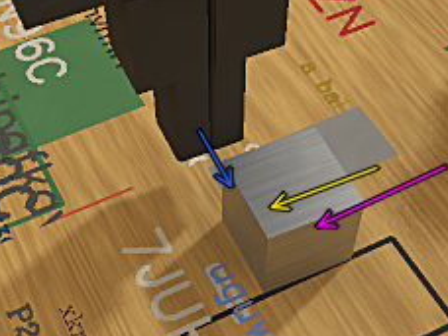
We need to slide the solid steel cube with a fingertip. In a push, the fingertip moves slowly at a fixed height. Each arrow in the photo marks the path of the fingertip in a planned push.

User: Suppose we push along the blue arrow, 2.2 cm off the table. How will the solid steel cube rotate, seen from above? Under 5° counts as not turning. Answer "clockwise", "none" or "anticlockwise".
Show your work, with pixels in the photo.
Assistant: The push goes from [199, 130] to [230, 185].
In the photo, it goes mostly down.
The center of mass is at [288, 210]. Projected to the push's height, it's at [290, 198].
The push's line passes left of the center of mass.
Pushing down, left of the center of mass, turns it counterclockwise.
Answer: anticlockwise
